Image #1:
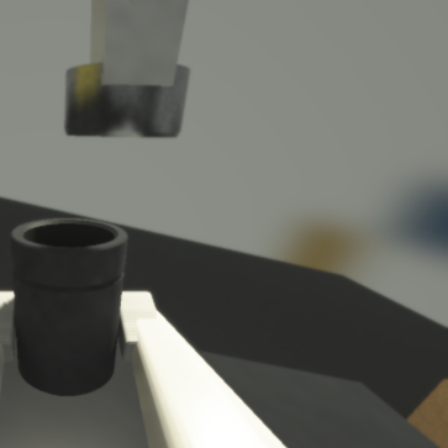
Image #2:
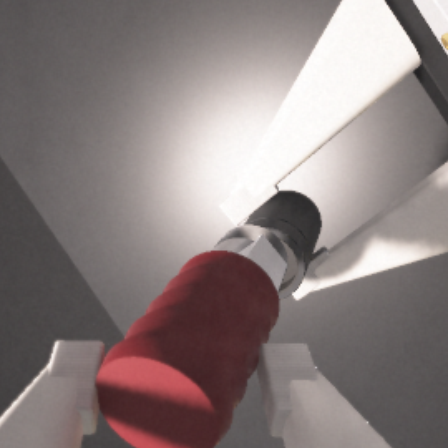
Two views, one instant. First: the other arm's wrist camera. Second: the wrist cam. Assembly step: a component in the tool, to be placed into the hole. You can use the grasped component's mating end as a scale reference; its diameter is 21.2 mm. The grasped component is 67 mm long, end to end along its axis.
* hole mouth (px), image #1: (68, 231)
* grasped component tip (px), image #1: (120, 136)
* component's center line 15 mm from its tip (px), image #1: (129, 38)
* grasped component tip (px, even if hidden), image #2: (251, 259)
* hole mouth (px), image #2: (263, 266)
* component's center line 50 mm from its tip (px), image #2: (188, 359)
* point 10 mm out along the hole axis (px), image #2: (256, 280)
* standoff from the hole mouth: 20.7 mm
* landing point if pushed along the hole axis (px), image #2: (267, 231)
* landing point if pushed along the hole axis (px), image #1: (112, 242)
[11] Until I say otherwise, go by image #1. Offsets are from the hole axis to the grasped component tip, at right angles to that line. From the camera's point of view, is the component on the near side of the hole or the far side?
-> The near side.
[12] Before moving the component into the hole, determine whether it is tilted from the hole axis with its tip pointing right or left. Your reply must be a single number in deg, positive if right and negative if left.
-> -1
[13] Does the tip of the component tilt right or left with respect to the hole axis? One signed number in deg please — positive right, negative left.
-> -1
